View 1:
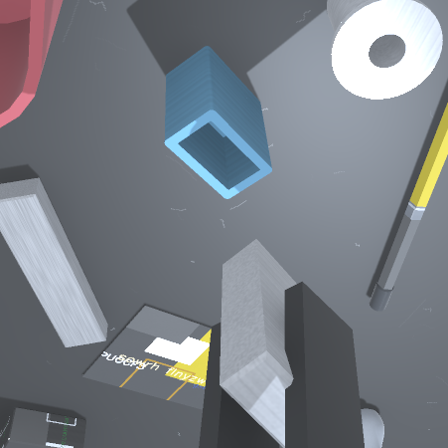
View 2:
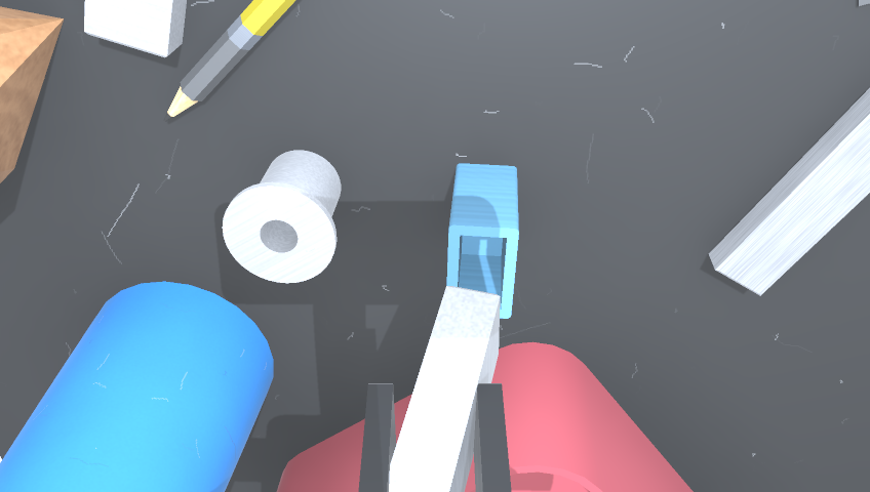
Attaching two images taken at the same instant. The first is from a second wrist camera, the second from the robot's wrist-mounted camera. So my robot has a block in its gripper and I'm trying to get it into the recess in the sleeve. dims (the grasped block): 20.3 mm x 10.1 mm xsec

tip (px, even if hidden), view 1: [266, 280]
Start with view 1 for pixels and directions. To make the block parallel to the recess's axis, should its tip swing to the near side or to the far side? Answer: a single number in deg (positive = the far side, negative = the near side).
-22
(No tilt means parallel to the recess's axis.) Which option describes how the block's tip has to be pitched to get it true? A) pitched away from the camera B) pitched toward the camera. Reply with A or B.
B
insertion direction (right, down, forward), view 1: [-0.12, -0.64, 0.75]
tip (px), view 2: [474, 317]
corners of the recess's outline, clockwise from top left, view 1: [177, 143], [210, 120], [260, 169], [228, 190]
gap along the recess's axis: 35 mm
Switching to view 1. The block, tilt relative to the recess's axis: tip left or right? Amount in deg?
right, 1°
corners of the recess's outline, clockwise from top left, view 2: [459, 235], [506, 238], [500, 309], [456, 307]
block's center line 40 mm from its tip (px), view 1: [278, 384]
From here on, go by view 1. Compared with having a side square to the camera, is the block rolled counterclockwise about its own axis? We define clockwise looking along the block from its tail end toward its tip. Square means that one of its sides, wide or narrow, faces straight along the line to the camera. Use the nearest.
yes
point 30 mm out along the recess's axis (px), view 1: [226, 237]
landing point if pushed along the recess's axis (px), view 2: [479, 225]
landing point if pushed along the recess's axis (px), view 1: [253, 184]
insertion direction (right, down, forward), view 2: [0.08, -0.54, 0.84]
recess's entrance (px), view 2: [481, 273]
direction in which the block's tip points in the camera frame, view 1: [-0.07, -0.32, 0.94]
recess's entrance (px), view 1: [220, 156]
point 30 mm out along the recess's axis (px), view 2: [477, 354]
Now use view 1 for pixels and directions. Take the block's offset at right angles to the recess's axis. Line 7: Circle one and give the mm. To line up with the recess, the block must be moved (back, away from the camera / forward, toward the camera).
Forward, toward the camera, 11 mm
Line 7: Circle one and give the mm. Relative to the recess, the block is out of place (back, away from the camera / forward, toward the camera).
Back, away from the camera, 11 mm
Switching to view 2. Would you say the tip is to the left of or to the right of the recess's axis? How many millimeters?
left, 1 mm
